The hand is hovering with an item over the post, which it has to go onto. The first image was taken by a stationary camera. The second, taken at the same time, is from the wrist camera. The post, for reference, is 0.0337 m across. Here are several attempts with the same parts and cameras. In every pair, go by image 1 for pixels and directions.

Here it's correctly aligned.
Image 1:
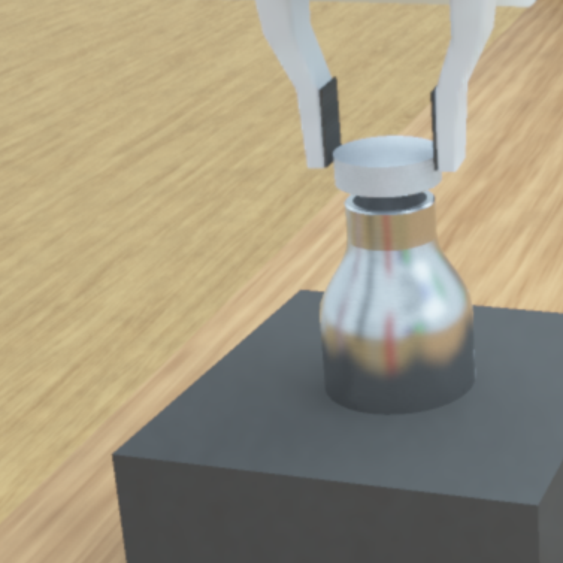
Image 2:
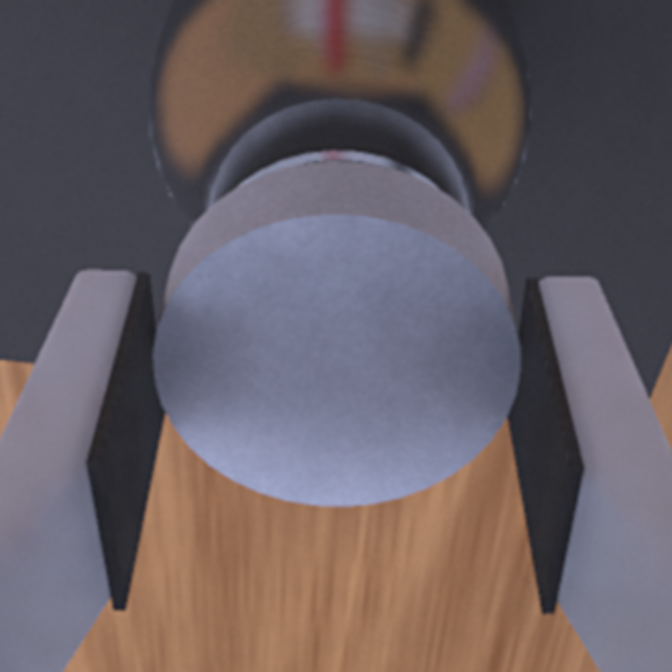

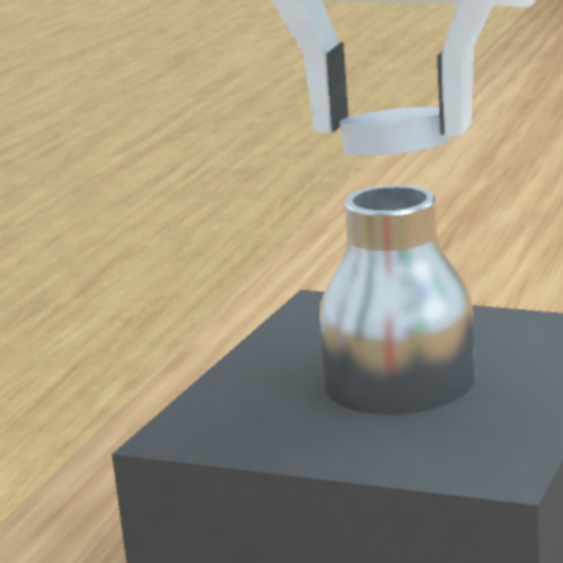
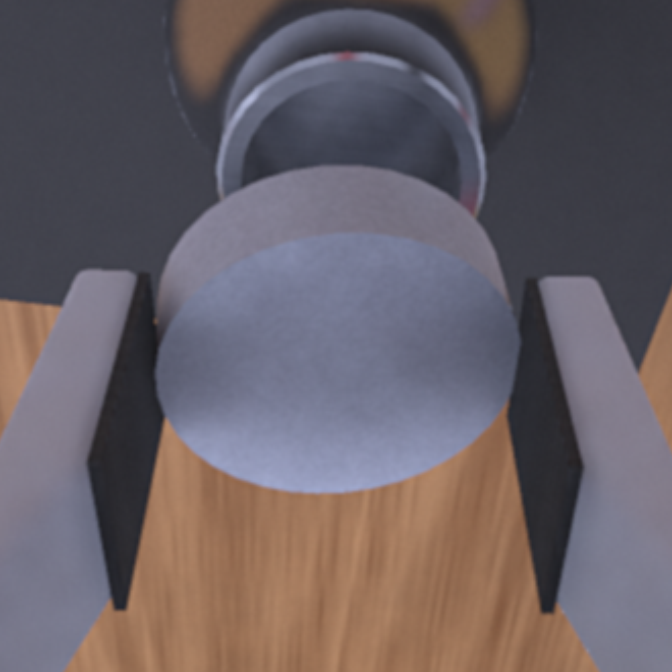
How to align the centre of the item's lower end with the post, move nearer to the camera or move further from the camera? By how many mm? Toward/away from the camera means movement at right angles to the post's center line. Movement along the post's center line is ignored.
4.9 mm nearer
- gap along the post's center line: 18.8 mm
